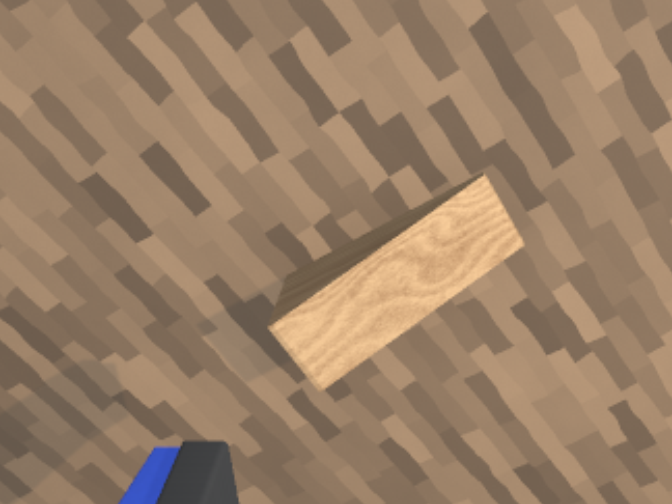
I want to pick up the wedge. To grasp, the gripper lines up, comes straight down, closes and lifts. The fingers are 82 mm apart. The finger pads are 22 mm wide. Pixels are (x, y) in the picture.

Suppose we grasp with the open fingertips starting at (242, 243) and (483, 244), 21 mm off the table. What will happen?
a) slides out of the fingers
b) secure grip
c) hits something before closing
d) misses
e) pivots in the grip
a
